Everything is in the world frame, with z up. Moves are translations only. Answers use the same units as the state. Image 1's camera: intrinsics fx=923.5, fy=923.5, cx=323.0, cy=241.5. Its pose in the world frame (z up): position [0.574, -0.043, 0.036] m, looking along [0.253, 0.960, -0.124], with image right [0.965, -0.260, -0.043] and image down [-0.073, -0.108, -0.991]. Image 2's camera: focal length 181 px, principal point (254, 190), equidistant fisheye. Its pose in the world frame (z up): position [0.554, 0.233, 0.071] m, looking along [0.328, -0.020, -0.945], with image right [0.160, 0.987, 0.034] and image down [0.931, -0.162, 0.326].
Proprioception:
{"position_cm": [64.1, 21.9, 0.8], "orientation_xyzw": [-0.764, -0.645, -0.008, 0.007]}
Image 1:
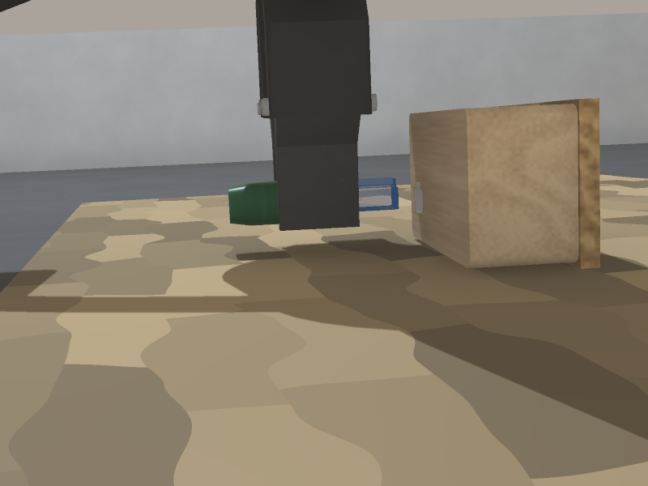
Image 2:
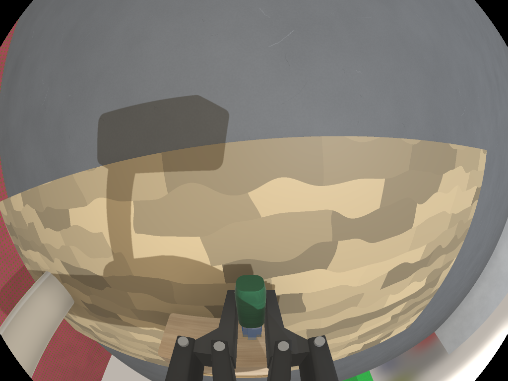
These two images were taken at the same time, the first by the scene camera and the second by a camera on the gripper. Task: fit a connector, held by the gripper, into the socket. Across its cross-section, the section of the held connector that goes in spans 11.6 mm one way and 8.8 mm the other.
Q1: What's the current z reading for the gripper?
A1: 0.8

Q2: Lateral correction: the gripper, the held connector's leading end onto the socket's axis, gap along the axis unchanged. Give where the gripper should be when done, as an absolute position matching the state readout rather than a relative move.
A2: [64.1, 21.9, 0.6]
